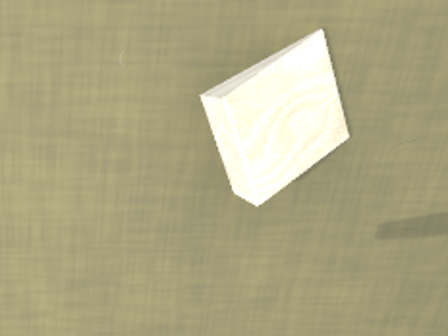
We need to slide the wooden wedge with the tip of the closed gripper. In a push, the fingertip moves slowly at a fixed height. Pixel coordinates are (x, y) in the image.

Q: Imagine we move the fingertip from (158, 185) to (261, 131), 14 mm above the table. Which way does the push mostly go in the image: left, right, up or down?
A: right

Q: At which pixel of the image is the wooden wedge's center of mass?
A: (266, 126)

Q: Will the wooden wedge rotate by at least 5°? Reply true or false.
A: false
